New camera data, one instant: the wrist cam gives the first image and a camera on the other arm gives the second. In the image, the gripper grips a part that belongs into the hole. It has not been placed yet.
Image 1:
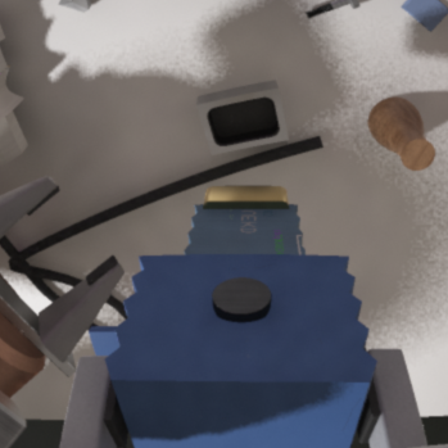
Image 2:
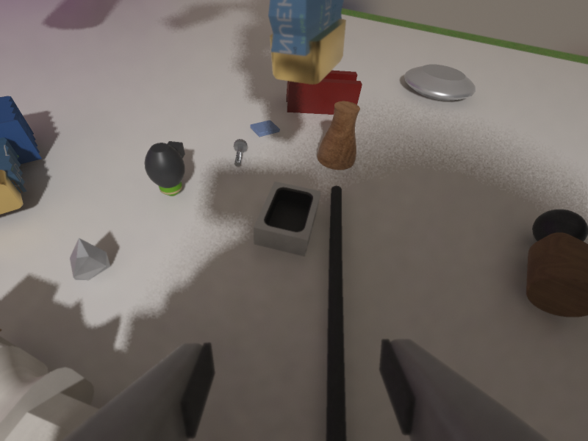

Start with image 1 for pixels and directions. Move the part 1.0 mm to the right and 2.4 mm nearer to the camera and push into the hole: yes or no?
No. Tilt the part's back end 2° to the right and 6° further from the camera, pivoting on its tip. Roll it 12° anticlockwise, as seen from its back end. Then make that move, and guide it straight in.
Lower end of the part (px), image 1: (246, 206)
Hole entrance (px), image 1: (243, 122)
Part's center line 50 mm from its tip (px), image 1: (244, 296)
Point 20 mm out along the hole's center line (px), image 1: (244, 139)
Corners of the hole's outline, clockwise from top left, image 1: (207, 110), (271, 97), (278, 134), (217, 146)
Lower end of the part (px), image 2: (309, 68)
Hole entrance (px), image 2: (289, 208)
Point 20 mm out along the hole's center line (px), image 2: (292, 178)
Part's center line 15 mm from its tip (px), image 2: (309, 17)
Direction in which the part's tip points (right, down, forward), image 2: [0.04, 0.69, 0.72]
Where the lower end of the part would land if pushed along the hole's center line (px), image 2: (293, 210)
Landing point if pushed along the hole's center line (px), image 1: (241, 126)
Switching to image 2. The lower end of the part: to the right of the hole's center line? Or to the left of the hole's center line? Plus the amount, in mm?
Right, 1.9 mm
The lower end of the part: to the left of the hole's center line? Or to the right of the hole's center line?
Right
